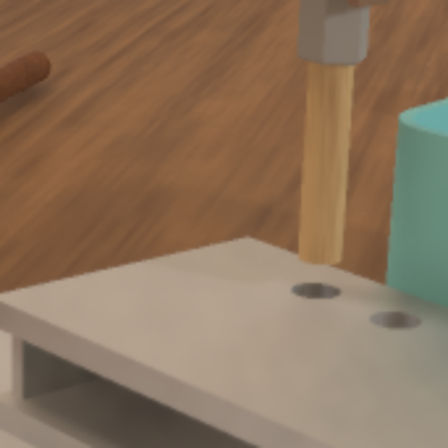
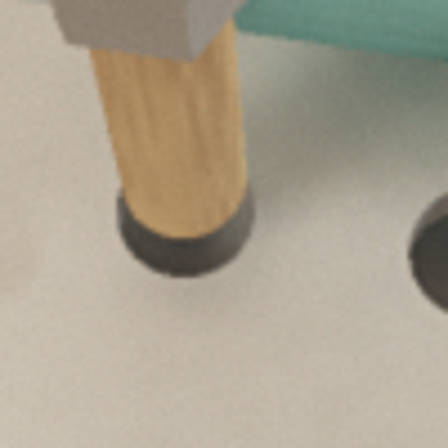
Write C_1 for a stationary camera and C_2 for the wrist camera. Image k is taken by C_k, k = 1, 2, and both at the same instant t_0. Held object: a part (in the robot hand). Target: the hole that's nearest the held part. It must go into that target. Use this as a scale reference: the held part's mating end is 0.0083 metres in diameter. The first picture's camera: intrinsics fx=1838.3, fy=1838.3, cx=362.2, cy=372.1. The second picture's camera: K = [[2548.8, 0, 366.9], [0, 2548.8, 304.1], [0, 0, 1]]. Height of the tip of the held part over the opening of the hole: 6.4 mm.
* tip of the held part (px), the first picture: (319, 258)
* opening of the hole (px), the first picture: (316, 291)
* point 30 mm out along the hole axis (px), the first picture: (325, 135)
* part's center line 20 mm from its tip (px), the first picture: (326, 154)
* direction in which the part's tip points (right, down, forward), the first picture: [-0.07, 0.93, 0.35]
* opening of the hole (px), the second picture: (185, 211)
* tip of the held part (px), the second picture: (183, 177)
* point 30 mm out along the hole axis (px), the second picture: (160, 57)
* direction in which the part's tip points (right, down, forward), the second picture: [-0.02, 0.26, 0.97]
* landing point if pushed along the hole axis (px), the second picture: (188, 206)
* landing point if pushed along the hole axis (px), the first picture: (317, 290)
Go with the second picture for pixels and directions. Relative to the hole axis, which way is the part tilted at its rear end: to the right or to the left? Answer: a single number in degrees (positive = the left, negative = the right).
0
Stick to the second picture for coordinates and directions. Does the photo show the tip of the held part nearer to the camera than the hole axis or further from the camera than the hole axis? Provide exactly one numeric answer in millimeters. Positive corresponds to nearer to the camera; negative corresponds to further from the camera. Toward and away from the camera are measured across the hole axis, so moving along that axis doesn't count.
-0.3
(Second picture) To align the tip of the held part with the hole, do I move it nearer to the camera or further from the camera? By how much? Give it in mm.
0.3 mm nearer
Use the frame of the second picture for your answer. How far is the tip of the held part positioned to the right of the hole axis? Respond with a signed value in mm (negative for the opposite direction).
0.3
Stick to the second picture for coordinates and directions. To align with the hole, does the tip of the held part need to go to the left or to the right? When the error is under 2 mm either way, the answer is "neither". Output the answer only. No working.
neither
